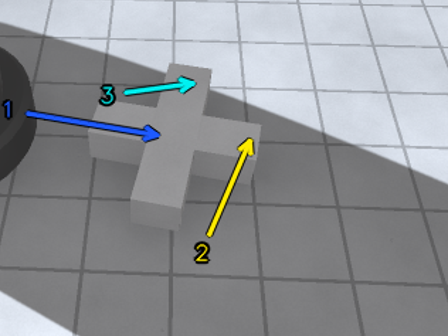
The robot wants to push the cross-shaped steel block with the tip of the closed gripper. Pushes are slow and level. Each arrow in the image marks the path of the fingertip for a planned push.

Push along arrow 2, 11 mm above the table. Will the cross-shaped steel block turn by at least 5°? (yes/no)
yes
